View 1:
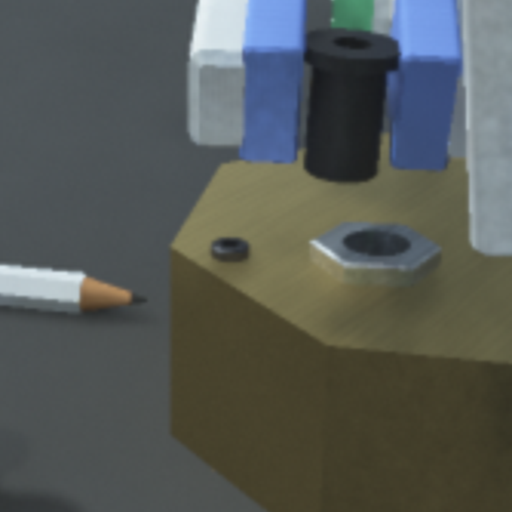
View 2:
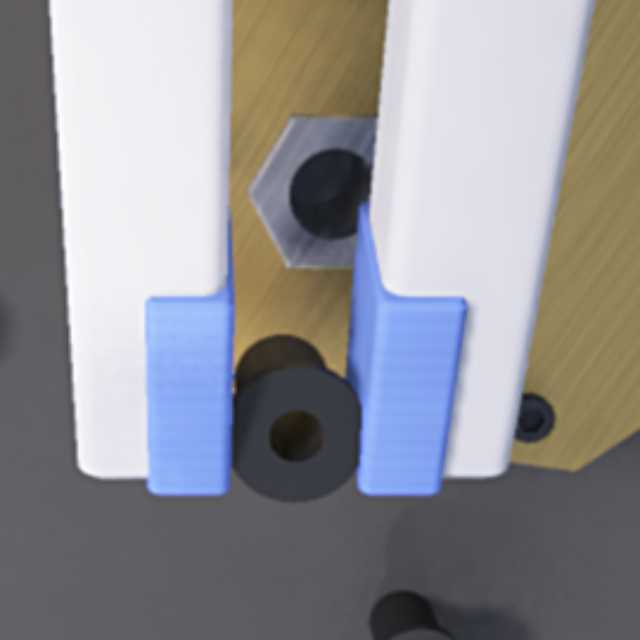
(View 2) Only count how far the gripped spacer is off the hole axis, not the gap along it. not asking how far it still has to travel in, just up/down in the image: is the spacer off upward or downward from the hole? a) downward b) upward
a
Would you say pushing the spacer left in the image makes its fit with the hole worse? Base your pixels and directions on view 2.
Yes
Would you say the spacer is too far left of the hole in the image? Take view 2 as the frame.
Yes
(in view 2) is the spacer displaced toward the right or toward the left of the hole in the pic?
toward the left
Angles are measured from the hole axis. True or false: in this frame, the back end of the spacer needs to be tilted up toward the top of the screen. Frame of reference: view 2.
True
